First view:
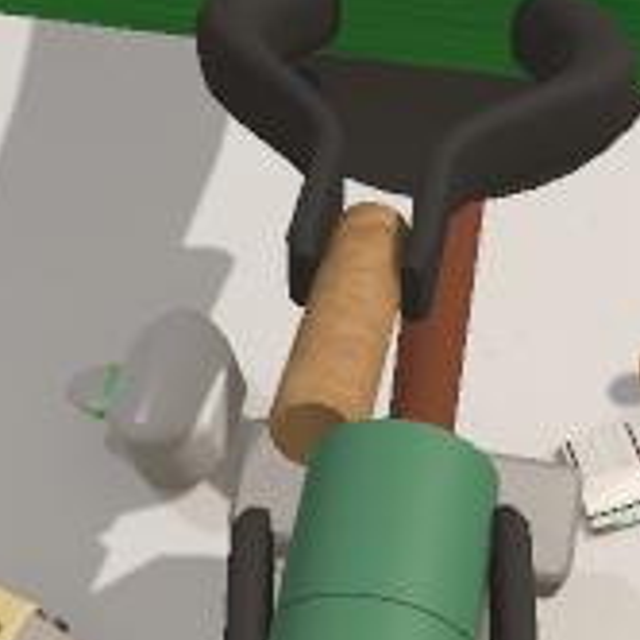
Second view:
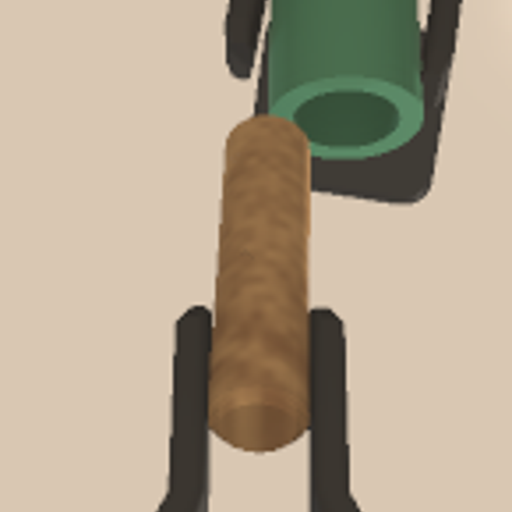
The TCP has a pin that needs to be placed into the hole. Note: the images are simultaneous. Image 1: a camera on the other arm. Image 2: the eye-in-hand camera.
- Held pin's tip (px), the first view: [315, 435]
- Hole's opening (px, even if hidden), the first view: [404, 475]
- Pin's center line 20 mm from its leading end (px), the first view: [349, 319]
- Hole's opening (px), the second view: [346, 120]
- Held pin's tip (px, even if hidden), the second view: [267, 143]
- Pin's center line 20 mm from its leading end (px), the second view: [262, 280]
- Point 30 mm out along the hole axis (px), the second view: [351, 387]
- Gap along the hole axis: 3.3 mm
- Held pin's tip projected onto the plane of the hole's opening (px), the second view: [267, 116]
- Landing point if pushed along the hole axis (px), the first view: [308, 466]
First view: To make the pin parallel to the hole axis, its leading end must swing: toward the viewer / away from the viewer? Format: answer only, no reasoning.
Away
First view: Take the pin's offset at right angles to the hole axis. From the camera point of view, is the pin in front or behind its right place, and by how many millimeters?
Behind, 1.8 mm
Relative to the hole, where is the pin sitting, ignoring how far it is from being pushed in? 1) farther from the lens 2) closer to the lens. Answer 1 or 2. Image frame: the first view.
1
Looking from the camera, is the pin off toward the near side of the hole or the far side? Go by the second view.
Near side
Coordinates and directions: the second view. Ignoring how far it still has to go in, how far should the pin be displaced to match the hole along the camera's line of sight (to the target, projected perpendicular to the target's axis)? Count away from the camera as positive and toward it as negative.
+1.0 mm
